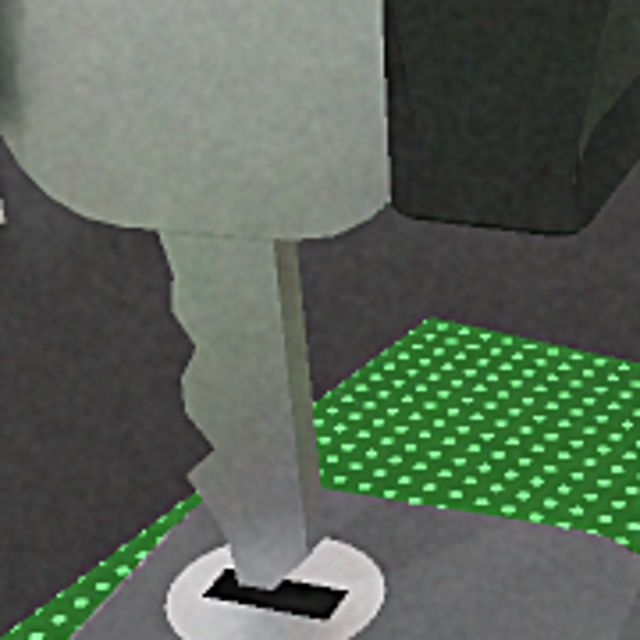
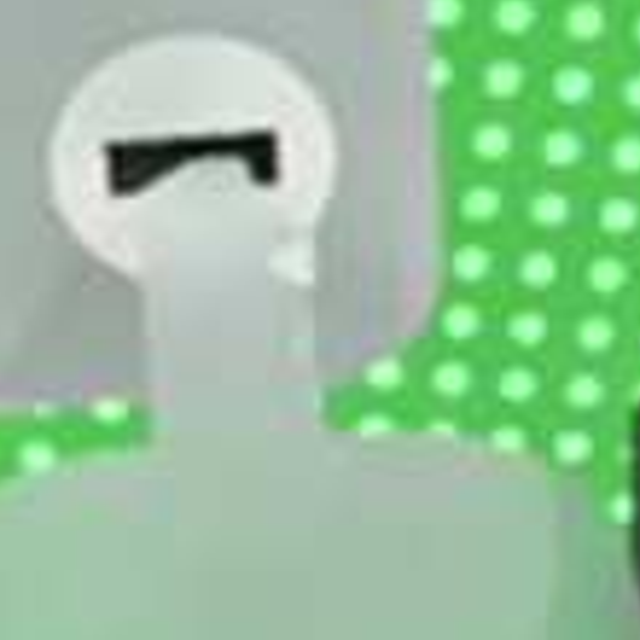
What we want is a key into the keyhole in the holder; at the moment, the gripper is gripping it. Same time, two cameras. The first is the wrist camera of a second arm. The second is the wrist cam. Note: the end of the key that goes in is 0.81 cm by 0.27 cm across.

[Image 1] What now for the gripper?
Tilt the key's tail end 2 degrees to the near side, pivoting on its tip. Shift the key 1 mm right and 1 mm to the near side. Then push it straight in.
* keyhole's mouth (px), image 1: [275, 594]
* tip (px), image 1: [264, 576]
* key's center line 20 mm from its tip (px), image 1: [229, 289]
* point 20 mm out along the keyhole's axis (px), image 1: [244, 310]
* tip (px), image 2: [217, 183]
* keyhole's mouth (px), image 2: [192, 163]
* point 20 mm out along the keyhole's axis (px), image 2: [204, 384]
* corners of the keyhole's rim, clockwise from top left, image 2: [101, 139], [279, 126], [283, 186], [107, 200]
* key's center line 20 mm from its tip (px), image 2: [246, 418]
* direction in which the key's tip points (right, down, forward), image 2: [-0.05, -0.42, 0.91]
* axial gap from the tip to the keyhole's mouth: 1 mm
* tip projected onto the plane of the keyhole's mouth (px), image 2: [217, 178]
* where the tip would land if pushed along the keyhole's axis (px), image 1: [265, 583]
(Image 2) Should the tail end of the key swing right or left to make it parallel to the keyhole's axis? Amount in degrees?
left, 2 degrees
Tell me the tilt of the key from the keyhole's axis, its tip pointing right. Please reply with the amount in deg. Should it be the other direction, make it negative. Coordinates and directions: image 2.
-2
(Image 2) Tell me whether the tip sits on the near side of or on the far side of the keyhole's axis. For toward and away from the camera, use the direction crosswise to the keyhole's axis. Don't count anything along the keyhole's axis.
far side
